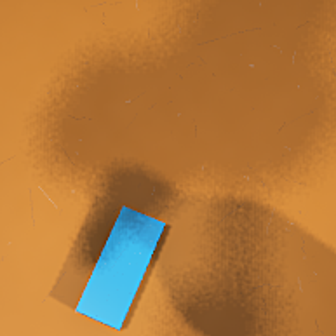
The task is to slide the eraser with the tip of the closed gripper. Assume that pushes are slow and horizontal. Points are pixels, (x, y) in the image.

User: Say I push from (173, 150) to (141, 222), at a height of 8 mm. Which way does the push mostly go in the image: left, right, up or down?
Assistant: down

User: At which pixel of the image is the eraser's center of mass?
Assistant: (121, 268)

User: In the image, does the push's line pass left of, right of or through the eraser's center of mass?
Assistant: Through it

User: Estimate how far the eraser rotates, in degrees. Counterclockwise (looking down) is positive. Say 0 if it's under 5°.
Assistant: 0
